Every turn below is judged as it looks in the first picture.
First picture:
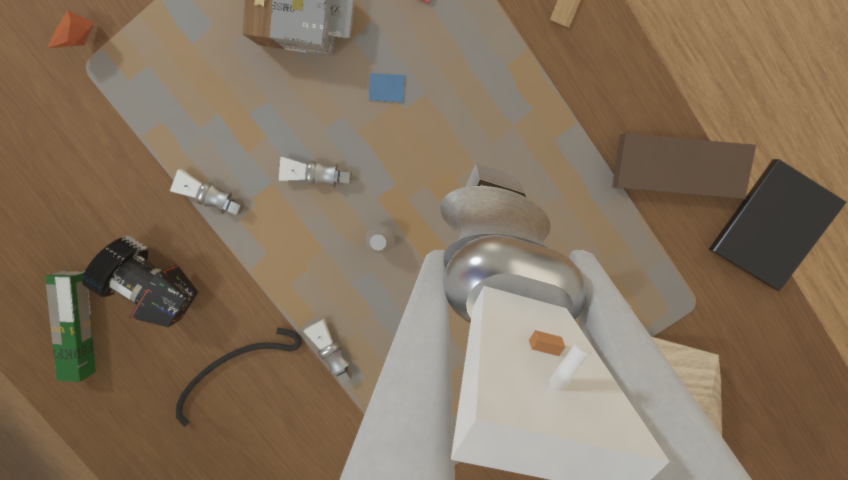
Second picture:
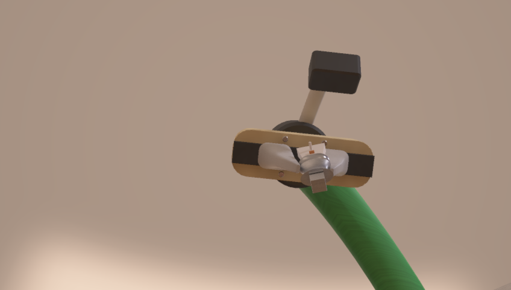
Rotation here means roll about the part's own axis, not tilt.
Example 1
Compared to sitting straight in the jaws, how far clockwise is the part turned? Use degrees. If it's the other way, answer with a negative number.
19
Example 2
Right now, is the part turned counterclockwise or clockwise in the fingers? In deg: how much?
19° clockwise
